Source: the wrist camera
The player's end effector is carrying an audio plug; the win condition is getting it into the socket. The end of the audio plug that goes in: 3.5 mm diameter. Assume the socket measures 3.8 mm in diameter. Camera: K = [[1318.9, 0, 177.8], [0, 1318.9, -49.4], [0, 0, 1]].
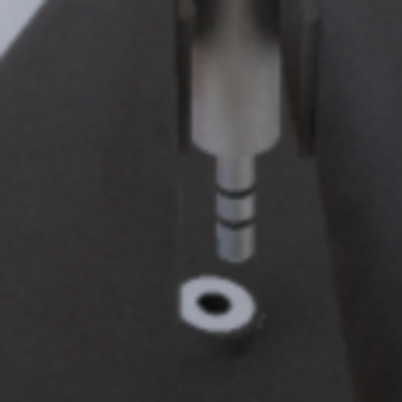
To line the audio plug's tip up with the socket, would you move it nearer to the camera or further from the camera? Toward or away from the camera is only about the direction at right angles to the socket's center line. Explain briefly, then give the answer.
Leading end at (235, 254), socket at (214, 303)
Gap along the axis ≈ 8.8 mm
Pushed straight in, it lands at (225, 324)
Its miss has a component of 18.4 px nearer to the camera
Scale that way ≈ 6.51 px/mm
Offset = 18.4 / 6.51 = 2.8 mm
Answer: further
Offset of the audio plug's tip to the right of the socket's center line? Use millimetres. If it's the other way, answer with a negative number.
1.4
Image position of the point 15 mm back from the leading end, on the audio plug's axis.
(235, 123)
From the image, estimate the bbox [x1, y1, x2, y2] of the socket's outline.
[196, 291, 232, 316]
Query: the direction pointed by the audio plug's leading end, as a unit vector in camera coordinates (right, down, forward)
[0.02, 0.91, 0.41]
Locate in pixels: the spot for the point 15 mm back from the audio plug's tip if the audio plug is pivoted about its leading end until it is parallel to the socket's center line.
(253, 125)
